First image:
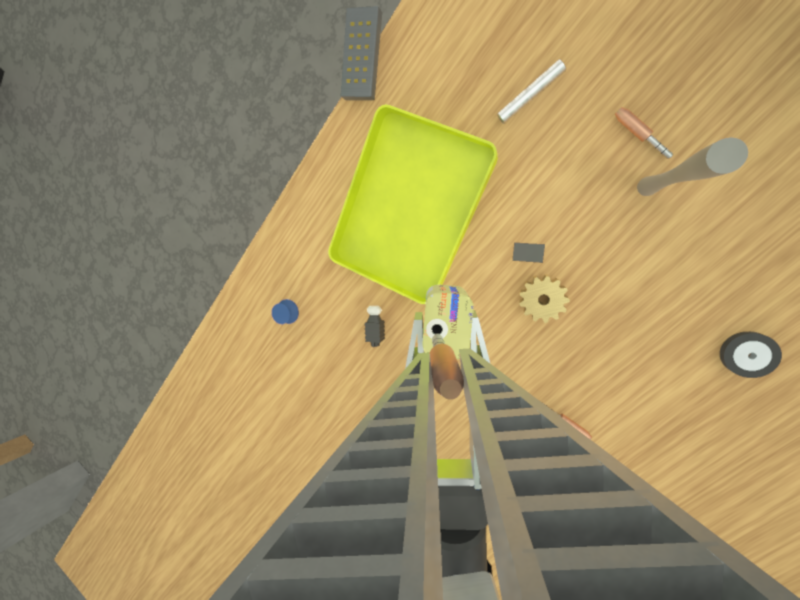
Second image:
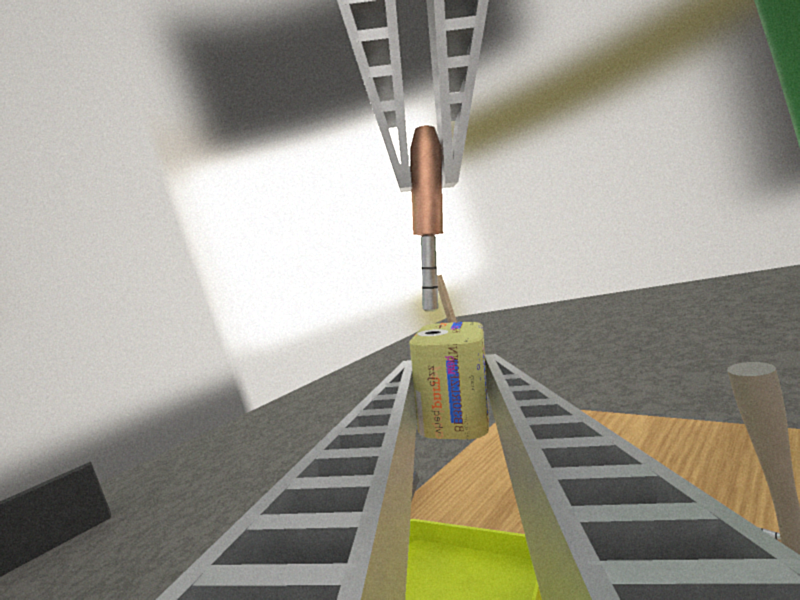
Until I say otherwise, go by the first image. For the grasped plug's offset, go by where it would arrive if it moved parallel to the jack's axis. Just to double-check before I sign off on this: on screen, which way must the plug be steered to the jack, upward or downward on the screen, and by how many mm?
Upward, 3.1 mm
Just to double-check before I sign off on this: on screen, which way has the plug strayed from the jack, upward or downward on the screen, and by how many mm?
Downward, 3.1 mm
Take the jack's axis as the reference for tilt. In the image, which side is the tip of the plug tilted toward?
Left
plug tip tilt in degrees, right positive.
-3.1
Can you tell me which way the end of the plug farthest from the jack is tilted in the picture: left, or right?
Right
